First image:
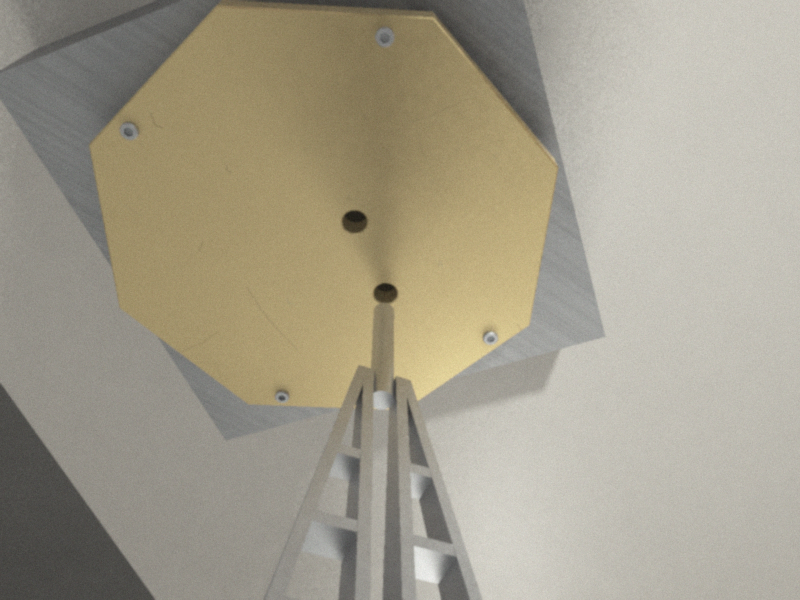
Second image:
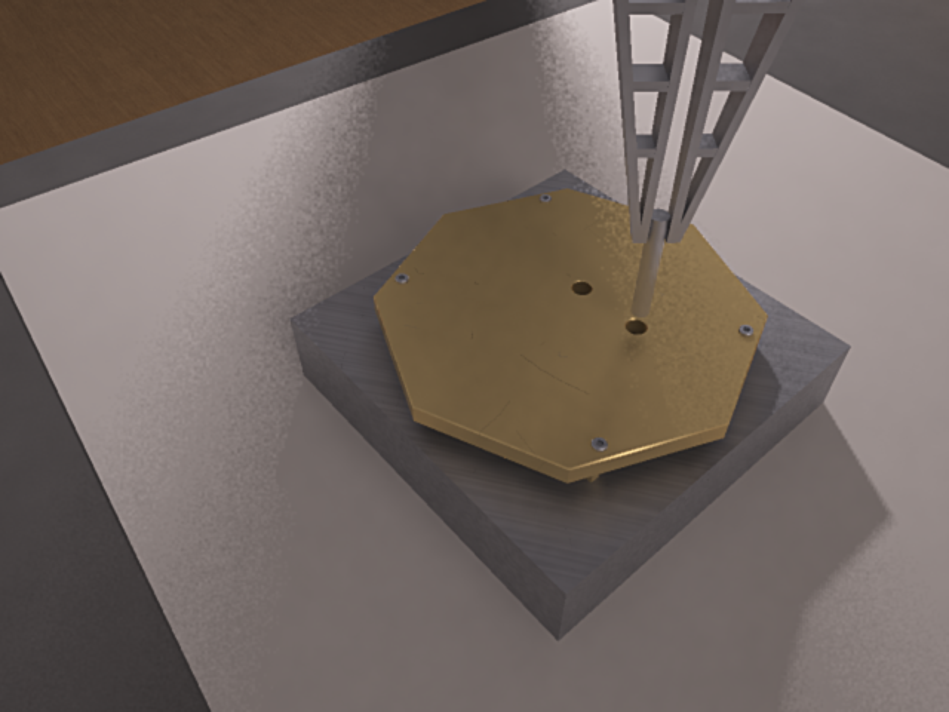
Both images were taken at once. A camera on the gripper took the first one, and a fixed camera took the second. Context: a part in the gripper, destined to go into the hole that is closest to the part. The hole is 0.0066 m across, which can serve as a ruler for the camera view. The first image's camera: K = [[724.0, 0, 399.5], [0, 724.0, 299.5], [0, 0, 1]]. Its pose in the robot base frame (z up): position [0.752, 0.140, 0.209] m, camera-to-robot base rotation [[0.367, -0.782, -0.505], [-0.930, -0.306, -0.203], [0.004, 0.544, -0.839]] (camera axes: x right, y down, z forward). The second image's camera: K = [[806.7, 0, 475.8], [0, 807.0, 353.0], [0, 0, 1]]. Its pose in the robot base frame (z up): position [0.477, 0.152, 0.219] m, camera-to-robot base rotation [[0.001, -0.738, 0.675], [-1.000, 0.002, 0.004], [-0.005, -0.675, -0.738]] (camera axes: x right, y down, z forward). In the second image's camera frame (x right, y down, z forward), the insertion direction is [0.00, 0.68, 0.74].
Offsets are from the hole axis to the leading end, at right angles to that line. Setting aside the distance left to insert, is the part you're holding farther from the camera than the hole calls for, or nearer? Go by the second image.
Nearer
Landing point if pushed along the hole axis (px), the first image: (384, 296)
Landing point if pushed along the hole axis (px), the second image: (636, 328)
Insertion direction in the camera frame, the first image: [0.00, -0.54, 0.84]
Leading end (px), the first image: (383, 311)
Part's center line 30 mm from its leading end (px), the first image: (382, 383)
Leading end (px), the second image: (640, 311)
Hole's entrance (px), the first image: (385, 293)
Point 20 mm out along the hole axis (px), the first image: (384, 336)
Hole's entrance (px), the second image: (636, 326)
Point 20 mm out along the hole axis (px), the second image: (646, 278)
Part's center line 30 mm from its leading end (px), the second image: (656, 232)
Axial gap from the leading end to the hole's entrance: 7.5 mm
